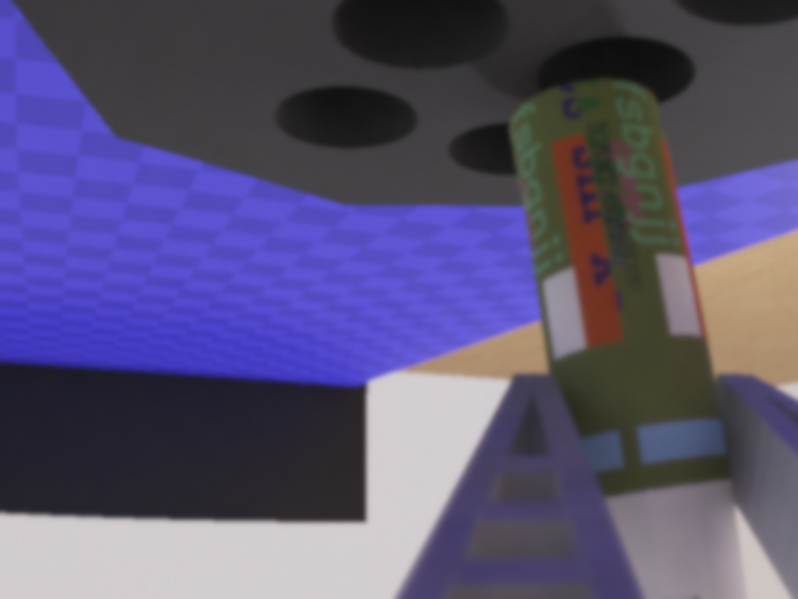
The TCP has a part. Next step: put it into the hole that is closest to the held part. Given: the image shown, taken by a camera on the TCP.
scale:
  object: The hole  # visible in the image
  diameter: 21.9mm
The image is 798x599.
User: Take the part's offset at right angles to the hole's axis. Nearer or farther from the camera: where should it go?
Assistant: nearer
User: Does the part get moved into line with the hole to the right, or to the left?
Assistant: right
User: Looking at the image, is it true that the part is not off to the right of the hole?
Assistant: Yes
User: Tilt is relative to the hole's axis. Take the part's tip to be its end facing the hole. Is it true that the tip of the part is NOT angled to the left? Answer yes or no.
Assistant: no
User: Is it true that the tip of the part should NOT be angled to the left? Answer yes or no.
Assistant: yes
